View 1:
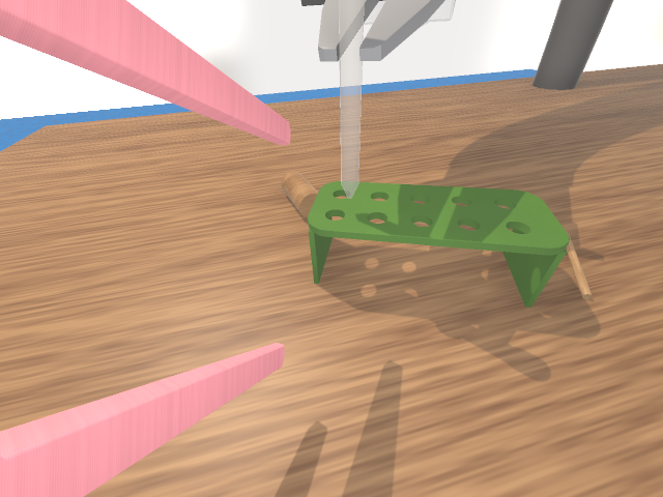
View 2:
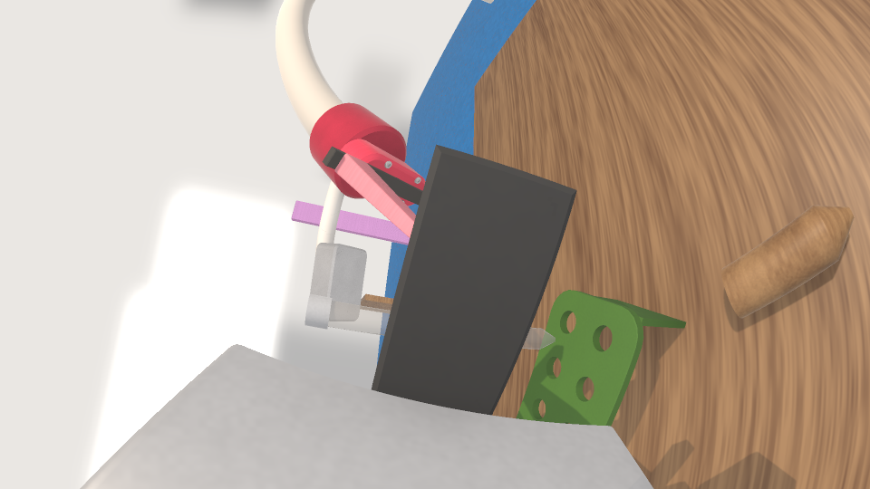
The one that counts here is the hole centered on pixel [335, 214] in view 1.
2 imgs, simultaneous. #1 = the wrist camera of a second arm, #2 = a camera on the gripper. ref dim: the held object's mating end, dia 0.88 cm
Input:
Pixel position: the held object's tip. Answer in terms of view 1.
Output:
(349, 197)

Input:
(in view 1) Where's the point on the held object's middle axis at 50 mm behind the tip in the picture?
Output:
(350, 89)

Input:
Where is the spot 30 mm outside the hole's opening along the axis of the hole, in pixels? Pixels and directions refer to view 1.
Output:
(333, 160)

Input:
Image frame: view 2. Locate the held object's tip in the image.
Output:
(553, 339)

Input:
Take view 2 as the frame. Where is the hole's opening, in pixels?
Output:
(567, 322)

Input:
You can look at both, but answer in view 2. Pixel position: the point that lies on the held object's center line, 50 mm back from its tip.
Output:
(444, 330)

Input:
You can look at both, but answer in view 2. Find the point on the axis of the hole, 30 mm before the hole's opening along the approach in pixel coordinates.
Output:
(513, 316)

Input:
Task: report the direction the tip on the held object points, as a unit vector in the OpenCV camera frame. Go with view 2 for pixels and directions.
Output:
[0.94, 0.20, 0.29]

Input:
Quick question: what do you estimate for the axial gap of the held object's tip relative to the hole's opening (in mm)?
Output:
9 mm

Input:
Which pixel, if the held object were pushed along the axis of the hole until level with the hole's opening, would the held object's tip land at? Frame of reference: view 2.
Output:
(568, 340)

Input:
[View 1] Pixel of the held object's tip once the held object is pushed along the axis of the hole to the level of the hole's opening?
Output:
(349, 211)

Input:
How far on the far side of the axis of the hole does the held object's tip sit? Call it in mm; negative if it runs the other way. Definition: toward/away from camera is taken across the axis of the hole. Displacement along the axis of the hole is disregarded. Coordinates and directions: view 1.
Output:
2

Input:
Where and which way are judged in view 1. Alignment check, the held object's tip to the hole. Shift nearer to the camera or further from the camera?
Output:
nearer

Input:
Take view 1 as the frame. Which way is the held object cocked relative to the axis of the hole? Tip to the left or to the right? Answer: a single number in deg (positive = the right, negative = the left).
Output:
0

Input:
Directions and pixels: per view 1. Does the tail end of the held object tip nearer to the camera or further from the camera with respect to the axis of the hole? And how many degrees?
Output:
nearer, 1 deg

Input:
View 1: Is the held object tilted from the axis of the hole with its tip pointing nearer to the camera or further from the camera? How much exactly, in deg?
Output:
further, 1 deg
